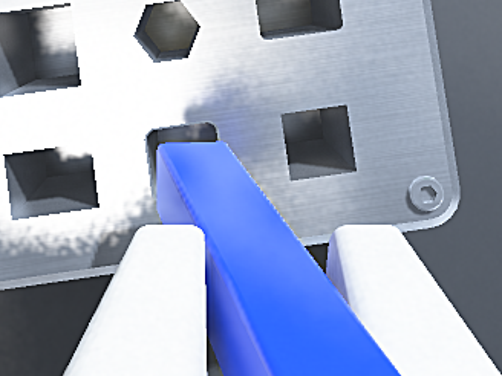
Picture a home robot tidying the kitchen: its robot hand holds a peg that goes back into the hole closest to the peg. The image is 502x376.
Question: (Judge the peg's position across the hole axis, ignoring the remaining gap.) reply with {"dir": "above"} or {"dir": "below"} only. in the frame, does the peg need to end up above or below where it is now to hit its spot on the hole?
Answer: {"dir": "below"}

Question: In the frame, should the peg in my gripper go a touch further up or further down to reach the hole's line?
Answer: down

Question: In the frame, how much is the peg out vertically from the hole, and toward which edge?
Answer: 0.9 mm, toward the top edge

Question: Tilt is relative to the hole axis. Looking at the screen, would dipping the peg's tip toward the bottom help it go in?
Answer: Yes

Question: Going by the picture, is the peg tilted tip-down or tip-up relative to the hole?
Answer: tip-up

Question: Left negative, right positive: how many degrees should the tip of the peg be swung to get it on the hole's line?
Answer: 9°

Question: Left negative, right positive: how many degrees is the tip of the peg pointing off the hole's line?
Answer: -9°

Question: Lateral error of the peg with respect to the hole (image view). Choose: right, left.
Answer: Right

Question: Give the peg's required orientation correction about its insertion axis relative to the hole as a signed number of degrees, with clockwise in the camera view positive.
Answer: -8°

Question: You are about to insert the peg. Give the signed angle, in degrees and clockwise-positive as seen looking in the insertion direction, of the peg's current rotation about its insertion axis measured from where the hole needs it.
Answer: +8°

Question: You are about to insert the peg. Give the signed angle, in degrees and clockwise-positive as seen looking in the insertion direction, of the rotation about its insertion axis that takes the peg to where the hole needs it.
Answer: -8°
